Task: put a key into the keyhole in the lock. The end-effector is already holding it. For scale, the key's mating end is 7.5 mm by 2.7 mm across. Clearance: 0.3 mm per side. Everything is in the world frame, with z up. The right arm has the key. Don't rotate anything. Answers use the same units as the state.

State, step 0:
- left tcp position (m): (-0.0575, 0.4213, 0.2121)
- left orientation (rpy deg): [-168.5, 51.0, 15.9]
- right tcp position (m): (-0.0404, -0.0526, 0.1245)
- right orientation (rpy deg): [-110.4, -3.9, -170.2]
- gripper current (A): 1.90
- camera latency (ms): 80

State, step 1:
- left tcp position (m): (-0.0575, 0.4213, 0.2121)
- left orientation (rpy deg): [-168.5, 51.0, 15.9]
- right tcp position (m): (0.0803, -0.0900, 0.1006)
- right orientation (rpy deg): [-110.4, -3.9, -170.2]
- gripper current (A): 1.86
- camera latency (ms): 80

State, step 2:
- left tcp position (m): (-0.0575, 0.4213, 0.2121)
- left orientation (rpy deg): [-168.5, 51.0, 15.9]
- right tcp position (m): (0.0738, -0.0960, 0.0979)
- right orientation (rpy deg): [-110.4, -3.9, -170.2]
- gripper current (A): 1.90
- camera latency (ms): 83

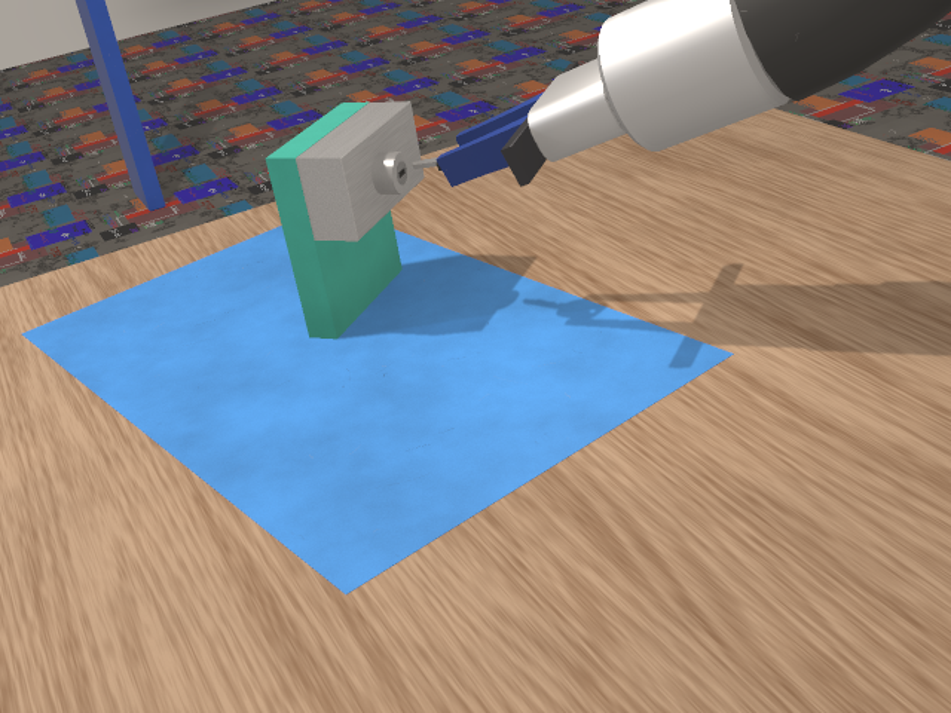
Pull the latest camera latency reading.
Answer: 83 ms

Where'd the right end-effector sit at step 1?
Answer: (0.0803, -0.0900, 0.1006)
